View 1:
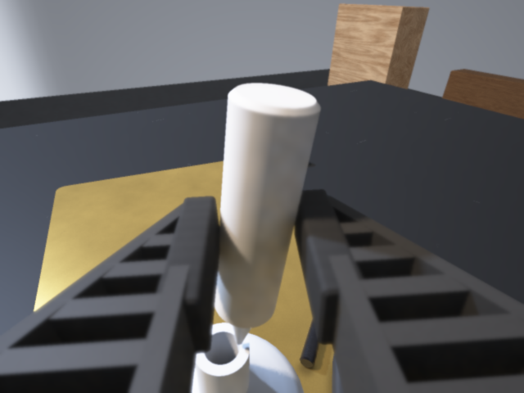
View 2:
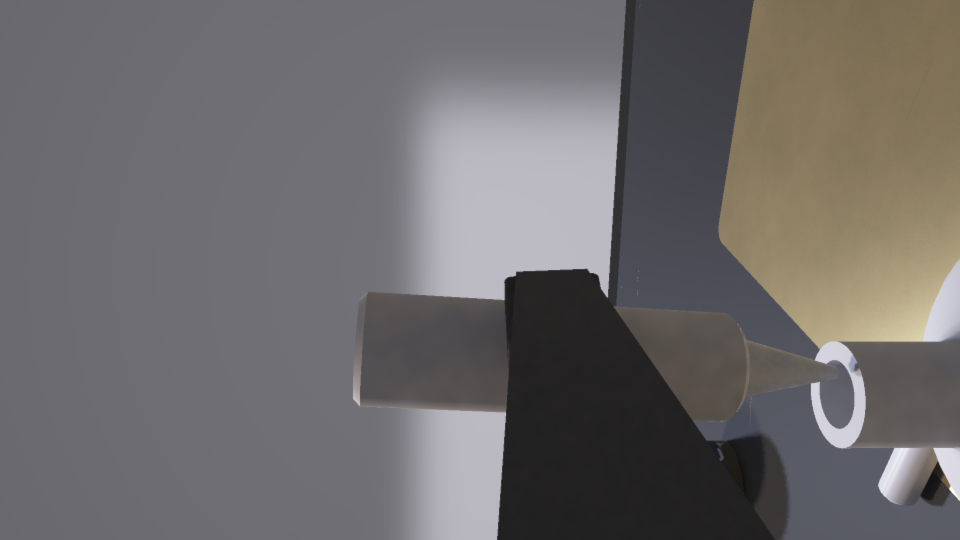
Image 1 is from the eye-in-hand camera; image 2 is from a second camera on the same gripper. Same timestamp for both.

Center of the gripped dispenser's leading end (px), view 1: [239, 341]
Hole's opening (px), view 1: [221, 347]
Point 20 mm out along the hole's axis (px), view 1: [219, 301]
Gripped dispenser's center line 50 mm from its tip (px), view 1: [260, 197]
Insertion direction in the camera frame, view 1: [-0.03, 0.85, 0.53]
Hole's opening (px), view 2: [836, 394]
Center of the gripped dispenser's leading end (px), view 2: [834, 372]
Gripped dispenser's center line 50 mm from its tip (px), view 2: [505, 355]
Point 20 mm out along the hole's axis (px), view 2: [708, 394]
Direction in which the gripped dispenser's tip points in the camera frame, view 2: [0.99, 0.06, 0.12]
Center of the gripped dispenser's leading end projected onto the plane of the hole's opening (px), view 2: [848, 372]
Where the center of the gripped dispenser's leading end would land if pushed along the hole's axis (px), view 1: [239, 346]
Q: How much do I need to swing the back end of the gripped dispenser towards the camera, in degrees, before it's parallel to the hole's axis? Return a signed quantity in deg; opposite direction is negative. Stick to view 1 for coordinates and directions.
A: -1
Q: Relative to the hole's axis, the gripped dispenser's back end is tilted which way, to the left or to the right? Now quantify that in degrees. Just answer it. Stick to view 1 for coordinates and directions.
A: Right, 5°
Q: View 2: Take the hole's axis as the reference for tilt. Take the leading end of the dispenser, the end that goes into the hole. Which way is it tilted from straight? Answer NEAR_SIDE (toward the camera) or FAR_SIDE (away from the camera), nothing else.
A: FAR_SIDE
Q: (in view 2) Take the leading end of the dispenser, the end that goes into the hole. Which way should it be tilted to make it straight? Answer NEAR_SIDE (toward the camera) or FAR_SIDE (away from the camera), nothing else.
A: NEAR_SIDE
